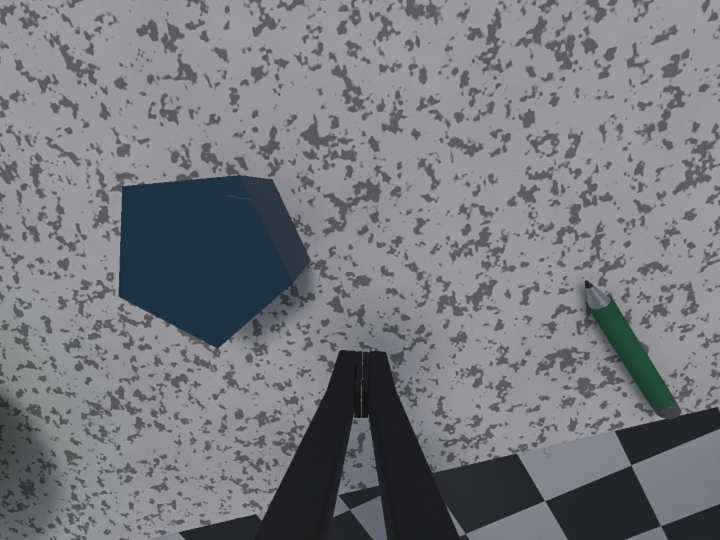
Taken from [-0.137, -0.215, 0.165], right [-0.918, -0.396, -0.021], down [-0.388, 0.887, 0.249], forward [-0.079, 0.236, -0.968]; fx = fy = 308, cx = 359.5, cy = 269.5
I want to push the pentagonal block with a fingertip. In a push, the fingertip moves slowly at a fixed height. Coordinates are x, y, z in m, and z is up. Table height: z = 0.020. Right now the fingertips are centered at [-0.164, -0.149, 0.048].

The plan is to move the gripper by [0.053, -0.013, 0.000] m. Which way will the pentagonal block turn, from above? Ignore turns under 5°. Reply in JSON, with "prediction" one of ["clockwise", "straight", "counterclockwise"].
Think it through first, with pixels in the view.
The push goes from [362, 362] to [254, 287].
In the view, it goes mostly left.
The center of mass is at [221, 251]. Projected to the push's height, it's at [210, 256].
The push's line passes through the center of mass.
Pushing left, through the center of mass, slides it with almost no turn.
Answer: {"prediction": "straight"}
